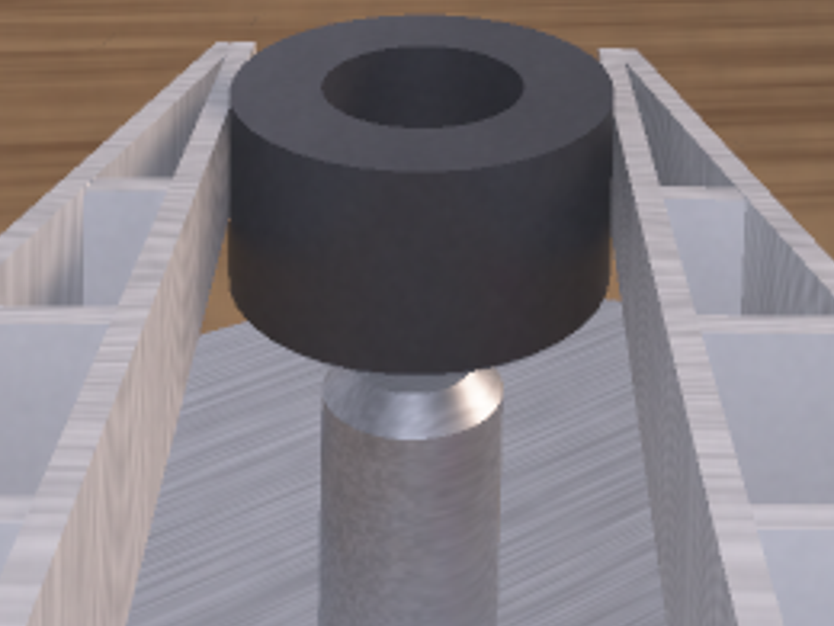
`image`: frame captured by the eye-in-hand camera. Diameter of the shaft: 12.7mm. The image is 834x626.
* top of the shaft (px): (413, 358)
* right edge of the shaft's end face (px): (475, 358)
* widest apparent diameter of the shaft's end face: 123 px
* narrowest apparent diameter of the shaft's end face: 68 px
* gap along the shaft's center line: 6.3 mm
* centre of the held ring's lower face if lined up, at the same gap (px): (415, 271)
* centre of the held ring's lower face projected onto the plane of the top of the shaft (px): (418, 358)
